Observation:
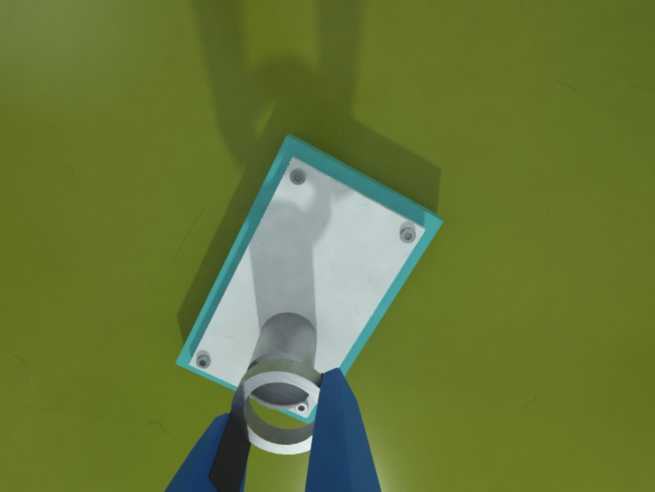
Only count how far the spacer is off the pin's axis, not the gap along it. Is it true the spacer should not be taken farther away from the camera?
Yes
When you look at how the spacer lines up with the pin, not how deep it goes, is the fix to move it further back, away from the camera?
No
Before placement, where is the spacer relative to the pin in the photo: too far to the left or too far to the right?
It's too far to the right.
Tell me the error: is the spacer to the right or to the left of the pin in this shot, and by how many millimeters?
To the right, 4 millimeters
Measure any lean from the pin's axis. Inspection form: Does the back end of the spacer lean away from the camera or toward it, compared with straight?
The back end leans 3° away from the camera.
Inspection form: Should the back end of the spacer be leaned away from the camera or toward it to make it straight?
The back end should be leaned 3° toward the camera.
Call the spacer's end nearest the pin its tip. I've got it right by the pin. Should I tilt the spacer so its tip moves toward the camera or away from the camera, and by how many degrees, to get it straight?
Tip away from the camera, 3°
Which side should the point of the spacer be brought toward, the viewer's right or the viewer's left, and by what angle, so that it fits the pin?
The viewer's left, 3°
